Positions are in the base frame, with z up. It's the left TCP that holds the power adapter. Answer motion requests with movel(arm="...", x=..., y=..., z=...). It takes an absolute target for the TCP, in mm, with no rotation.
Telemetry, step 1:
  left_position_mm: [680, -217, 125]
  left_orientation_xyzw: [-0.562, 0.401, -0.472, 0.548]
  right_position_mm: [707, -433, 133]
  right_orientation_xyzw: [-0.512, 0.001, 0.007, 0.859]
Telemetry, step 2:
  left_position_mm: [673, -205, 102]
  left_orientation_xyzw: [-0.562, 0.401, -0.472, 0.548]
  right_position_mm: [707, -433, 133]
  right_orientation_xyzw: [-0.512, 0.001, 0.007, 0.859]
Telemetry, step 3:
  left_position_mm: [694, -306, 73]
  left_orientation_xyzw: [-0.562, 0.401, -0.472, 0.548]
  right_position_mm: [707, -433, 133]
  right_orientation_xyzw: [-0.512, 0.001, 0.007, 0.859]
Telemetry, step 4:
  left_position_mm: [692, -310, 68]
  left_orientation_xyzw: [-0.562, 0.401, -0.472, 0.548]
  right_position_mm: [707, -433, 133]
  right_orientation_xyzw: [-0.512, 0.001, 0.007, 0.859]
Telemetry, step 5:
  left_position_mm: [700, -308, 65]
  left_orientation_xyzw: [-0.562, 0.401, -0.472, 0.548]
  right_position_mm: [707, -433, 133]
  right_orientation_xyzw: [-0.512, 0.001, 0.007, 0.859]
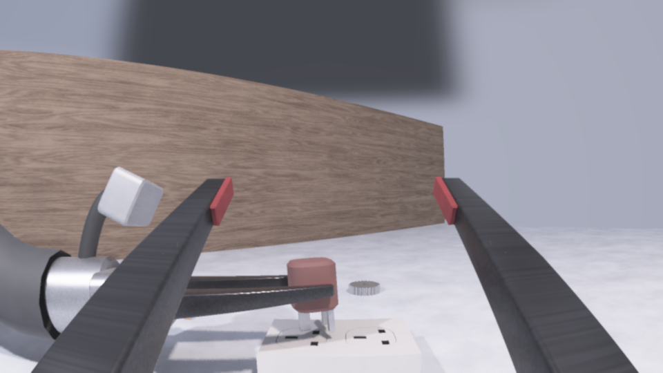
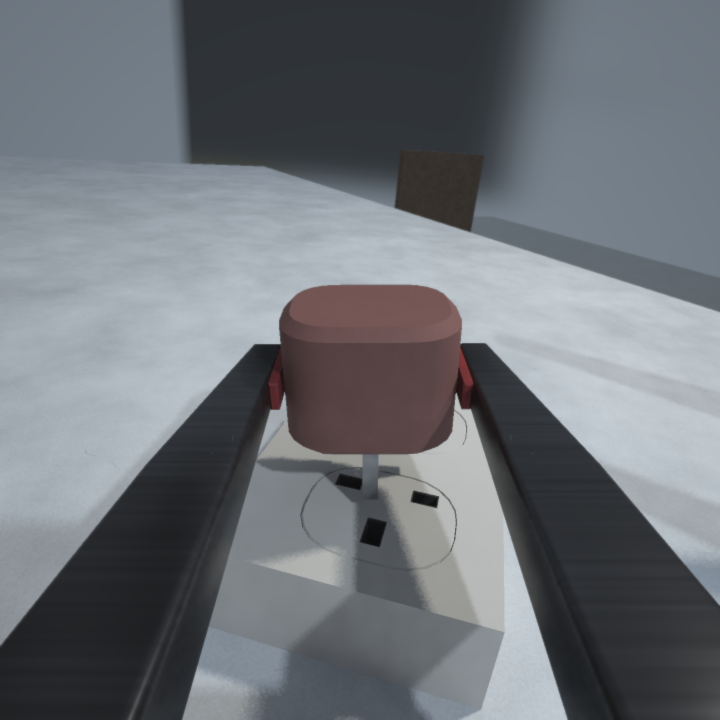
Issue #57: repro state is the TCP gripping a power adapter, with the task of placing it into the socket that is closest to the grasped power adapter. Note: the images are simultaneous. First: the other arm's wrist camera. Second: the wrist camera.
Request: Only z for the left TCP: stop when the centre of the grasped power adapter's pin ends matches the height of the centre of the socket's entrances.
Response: movel(arm="left", x=700, y=-308, z=60)
